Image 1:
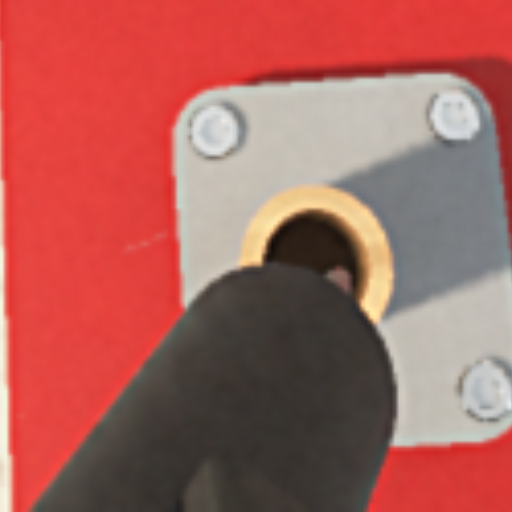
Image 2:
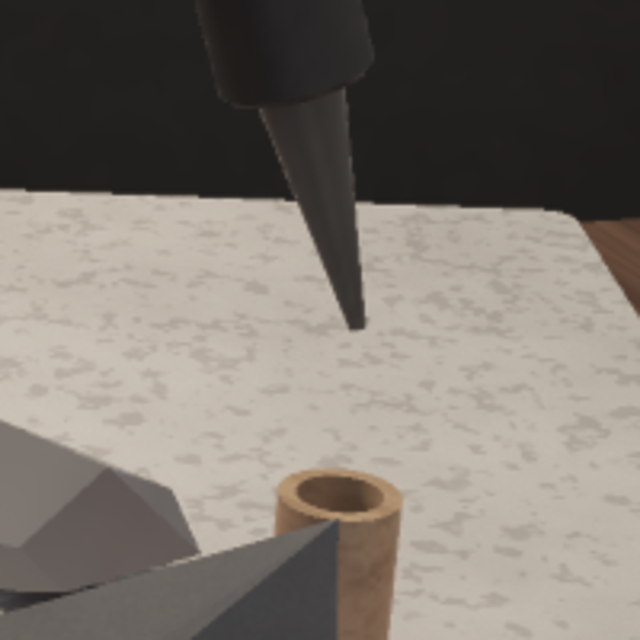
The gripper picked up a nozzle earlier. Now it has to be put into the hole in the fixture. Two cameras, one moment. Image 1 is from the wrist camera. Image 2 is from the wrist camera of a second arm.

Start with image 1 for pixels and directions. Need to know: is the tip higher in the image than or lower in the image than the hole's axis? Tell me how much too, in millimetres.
1 mm lower
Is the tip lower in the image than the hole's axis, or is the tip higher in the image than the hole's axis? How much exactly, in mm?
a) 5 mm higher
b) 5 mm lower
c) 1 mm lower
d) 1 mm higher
c
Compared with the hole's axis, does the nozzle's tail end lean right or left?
left
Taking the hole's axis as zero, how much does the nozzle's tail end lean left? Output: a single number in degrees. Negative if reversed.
11
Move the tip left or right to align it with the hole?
left
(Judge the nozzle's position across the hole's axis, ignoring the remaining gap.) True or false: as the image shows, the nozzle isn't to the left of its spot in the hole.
True
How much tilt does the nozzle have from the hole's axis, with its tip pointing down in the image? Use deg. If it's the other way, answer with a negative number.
-14
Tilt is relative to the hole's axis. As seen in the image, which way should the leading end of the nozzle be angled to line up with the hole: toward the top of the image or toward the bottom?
bottom
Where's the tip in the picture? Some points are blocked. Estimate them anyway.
[339, 281]
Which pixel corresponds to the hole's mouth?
[316, 267]
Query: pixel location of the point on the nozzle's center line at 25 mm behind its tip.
[299, 353]
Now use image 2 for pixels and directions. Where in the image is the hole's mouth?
[339, 494]
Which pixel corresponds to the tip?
[357, 327]
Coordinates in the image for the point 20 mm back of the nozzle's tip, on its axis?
[323, 188]
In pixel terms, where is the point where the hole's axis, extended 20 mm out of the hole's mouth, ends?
[352, 358]
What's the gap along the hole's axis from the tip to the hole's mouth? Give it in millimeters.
25 mm
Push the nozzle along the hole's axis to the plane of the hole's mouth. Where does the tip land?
[341, 500]
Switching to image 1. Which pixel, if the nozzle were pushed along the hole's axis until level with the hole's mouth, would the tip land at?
[331, 281]
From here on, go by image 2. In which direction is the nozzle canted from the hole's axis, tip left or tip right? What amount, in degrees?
17° right
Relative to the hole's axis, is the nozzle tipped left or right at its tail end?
left
